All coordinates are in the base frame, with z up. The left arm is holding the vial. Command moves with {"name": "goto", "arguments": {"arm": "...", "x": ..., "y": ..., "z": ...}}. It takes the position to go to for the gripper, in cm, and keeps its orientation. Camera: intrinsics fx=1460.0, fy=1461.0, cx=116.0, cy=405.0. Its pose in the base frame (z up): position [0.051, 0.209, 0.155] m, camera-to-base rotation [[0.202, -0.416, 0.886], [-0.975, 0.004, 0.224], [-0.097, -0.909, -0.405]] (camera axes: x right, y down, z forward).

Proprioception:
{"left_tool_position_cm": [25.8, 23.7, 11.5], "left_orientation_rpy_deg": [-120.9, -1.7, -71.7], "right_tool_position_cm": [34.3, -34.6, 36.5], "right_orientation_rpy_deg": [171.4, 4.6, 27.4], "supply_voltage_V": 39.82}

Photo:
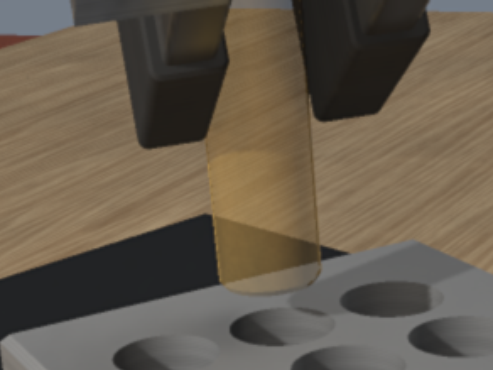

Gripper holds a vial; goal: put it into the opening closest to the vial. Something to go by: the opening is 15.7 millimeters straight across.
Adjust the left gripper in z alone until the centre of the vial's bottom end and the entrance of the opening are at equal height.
{"name": "goto", "arguments": {"arm": "left", "x": 25.8, "y": 23.7, "z": 10.8}}
